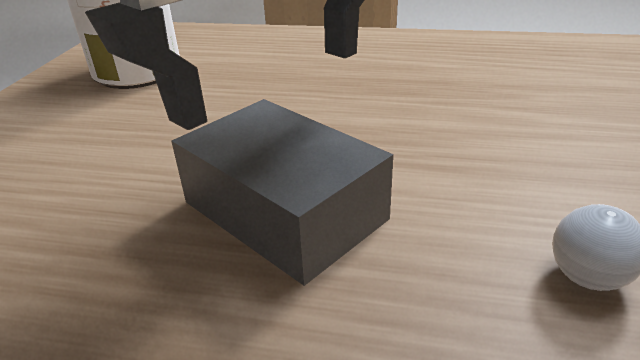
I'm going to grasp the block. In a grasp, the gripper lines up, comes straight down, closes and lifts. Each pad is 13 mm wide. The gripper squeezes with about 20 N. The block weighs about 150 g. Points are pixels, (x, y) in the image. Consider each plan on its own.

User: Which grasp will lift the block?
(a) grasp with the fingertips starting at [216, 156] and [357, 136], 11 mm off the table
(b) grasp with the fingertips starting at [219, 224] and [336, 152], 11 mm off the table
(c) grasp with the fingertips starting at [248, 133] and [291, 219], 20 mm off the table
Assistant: (b)

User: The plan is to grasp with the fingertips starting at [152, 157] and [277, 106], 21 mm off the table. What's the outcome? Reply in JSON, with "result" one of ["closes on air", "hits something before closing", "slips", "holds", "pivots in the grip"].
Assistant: {"result": "closes on air"}

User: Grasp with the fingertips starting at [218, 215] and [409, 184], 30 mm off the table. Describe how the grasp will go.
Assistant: It slips out as the fingers close.

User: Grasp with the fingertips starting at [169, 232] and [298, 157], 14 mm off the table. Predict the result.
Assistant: A finger hits the block on the way in.

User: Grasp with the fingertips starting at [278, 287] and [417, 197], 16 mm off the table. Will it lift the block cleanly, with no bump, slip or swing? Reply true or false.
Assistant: false
